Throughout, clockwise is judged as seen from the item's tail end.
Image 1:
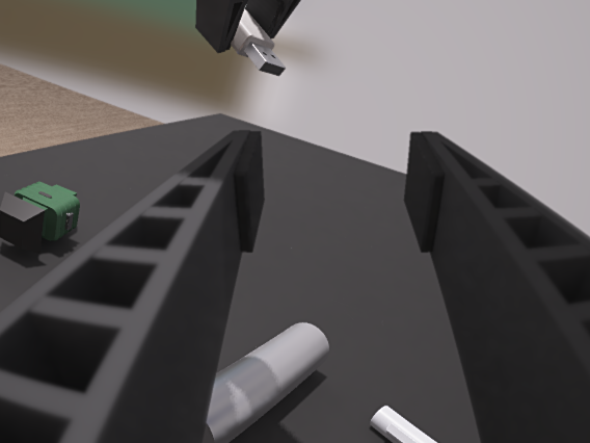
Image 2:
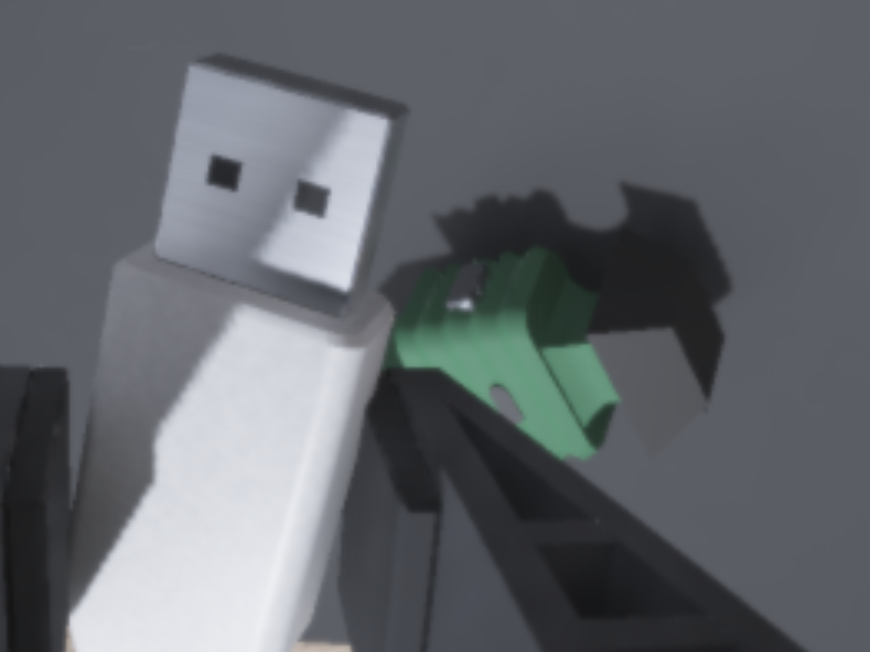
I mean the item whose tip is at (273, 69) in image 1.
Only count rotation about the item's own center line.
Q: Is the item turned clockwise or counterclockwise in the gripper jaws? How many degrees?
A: 24 degrees counterclockwise

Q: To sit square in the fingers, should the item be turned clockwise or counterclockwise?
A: Clockwise
